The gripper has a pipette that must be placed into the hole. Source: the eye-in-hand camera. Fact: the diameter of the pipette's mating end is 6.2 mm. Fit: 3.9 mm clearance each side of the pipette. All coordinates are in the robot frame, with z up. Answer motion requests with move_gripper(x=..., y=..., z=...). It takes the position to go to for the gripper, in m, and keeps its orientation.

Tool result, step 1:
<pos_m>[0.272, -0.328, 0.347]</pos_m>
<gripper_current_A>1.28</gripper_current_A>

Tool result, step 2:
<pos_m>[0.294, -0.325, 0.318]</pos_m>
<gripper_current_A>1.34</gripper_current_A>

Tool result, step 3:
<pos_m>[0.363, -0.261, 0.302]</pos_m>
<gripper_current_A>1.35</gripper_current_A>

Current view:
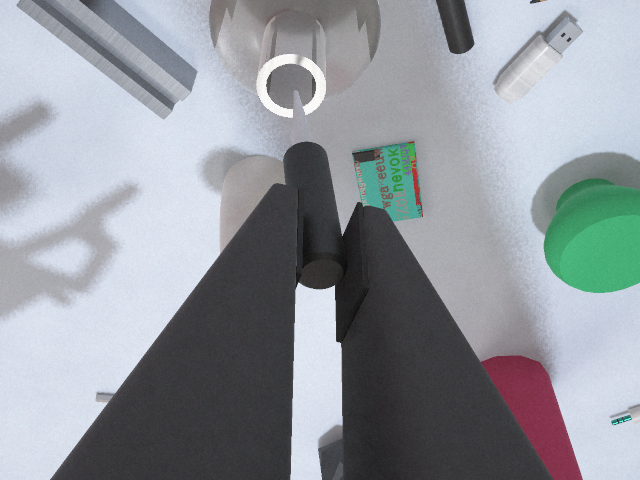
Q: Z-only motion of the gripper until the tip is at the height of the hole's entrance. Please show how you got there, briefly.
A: Now at [0.363, -0.261, 0.302]
Move by [0.000, 0.000, -0.007]
x: 0.363 + 0.000 = 0.363
y: -0.261 + 0.000 = -0.261
z: 0.302 - 0.007 = 0.295
=> move_gripper(x=0.363, y=-0.261, z=0.295)
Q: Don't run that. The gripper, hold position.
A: move_gripper(x=0.363, y=-0.261, z=0.302)
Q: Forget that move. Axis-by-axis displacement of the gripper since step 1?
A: [0.091, 0.067, -0.045]
